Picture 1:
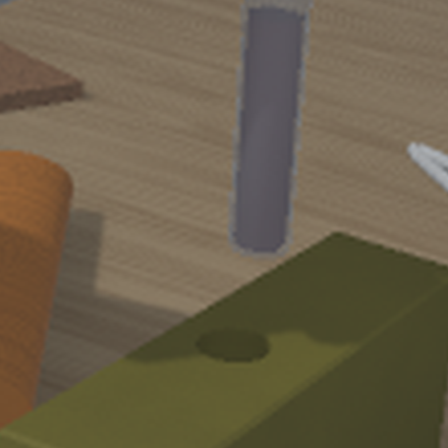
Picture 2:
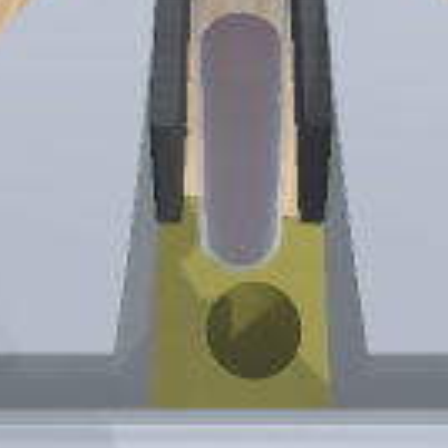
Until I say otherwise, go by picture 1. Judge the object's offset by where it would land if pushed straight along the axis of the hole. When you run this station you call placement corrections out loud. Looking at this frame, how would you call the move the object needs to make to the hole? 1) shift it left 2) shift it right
1
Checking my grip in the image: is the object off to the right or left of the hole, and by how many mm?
Right, 3.0 mm
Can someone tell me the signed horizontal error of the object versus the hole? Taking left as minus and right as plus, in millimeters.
+3.0 mm
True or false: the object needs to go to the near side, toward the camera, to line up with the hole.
True
